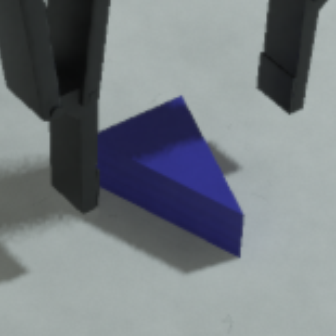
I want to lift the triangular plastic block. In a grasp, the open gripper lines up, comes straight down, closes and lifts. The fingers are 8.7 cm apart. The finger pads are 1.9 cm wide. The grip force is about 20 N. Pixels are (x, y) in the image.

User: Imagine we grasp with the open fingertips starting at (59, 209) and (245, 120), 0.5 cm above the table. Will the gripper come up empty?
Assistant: No.
